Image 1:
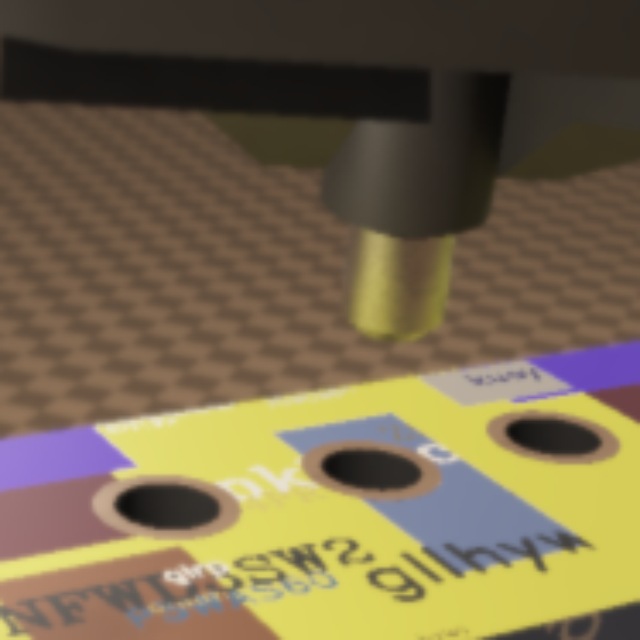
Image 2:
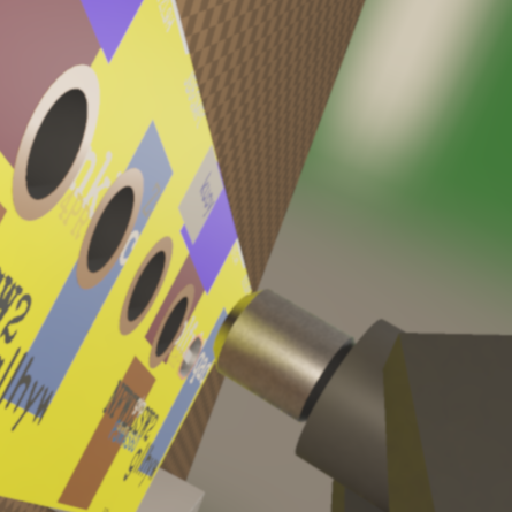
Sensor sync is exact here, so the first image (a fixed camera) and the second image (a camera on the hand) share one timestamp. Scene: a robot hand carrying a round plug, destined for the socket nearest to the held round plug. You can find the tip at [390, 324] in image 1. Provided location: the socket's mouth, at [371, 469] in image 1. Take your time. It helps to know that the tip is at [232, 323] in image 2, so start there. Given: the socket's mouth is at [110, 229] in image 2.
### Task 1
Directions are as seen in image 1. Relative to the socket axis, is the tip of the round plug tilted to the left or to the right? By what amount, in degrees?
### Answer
1° left
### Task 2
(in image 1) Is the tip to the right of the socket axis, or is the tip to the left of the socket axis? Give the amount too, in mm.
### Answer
0.4 mm right
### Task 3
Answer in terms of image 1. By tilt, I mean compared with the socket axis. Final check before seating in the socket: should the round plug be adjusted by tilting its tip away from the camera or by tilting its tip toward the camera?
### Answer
It should be adjusted by tilting its tip 7° toward the camera.
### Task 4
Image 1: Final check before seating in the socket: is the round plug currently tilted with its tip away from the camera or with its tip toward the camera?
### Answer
It is tilted with its tip 7° away from the camera.
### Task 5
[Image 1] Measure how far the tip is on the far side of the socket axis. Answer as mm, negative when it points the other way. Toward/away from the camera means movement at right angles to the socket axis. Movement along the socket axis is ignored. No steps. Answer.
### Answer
-5.2
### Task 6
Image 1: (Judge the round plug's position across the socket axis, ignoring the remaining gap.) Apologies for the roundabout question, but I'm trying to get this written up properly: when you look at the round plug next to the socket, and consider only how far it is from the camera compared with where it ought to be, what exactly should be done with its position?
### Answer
Move it farther from the camera
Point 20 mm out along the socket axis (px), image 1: [388, 299]
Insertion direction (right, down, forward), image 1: [-0.06, 0.93, 0.36]
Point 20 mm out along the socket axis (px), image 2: [259, 298]
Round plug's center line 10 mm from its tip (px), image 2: [308, 369]
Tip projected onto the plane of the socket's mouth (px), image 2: [88, 255]
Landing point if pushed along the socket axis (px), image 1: [373, 489]
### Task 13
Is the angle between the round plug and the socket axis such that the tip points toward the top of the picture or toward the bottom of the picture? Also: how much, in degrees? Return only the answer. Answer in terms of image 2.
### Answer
5° up
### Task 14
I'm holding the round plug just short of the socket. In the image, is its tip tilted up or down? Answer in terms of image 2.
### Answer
Up
